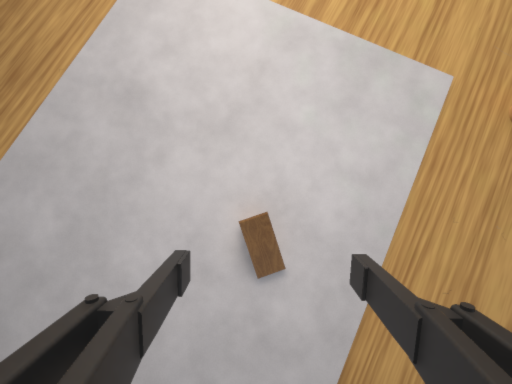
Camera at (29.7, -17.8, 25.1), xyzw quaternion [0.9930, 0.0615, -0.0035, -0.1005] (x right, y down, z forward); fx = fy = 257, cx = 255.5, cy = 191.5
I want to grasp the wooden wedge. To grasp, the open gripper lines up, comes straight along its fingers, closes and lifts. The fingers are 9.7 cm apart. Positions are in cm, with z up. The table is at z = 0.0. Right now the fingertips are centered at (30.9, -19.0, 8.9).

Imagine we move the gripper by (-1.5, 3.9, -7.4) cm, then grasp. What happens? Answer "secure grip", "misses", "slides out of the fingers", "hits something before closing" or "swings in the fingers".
secure grip

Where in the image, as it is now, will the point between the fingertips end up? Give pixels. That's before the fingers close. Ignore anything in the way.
(253, 214)

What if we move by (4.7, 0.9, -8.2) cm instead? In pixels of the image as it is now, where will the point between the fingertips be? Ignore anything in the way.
(316, 255)

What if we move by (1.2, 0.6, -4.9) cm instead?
(282, 256)

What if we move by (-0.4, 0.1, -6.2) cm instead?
(261, 258)

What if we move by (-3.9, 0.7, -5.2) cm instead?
(220, 246)

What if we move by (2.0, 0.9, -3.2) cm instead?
(296, 253)

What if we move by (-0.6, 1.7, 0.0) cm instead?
(264, 238)

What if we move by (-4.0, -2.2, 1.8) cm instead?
(191, 303)

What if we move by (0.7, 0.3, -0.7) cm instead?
(282, 262)
